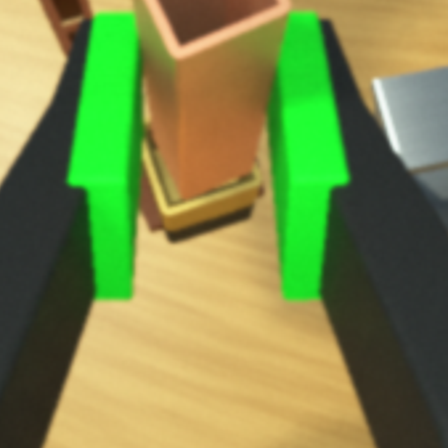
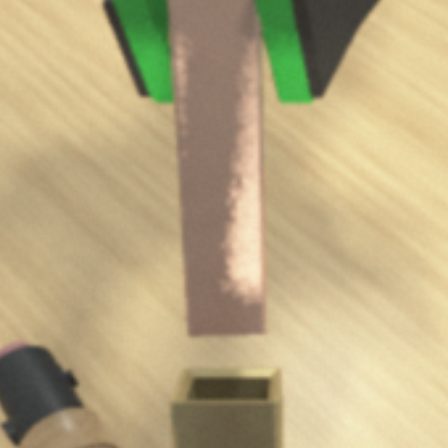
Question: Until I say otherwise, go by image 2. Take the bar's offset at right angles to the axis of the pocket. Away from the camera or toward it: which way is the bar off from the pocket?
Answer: away
